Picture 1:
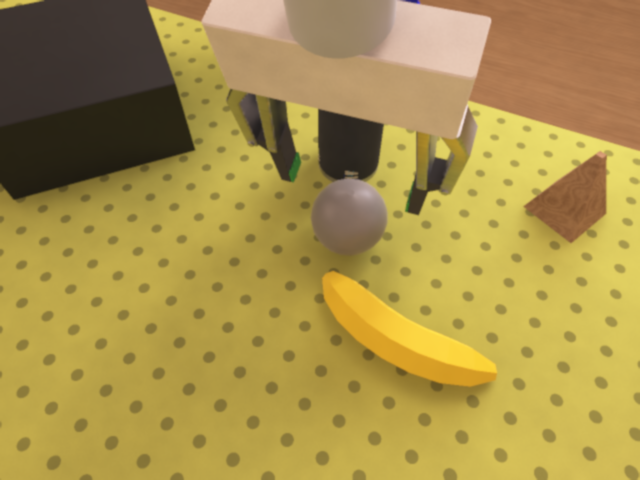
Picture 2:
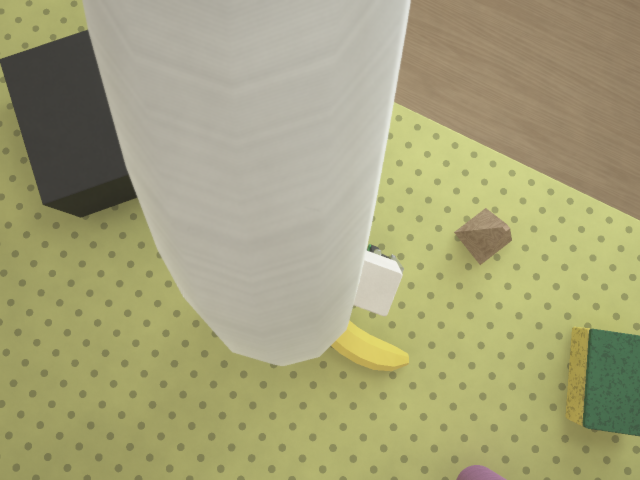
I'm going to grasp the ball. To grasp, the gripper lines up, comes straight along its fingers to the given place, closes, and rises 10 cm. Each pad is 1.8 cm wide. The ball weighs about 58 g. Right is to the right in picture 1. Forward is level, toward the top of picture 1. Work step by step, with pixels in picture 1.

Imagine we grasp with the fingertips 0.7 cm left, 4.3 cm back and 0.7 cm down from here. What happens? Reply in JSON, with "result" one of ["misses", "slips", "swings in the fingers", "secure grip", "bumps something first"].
Open fingertips: (287, 223) and (402, 255)
Their height above the table: 3.7 cm
Way in: clear.
The fingers overlap it by 0.9 cm from their tips.
They meet a corner or a slope.
That's too steep for friction to hold.
Answer: {"result": "slips"}
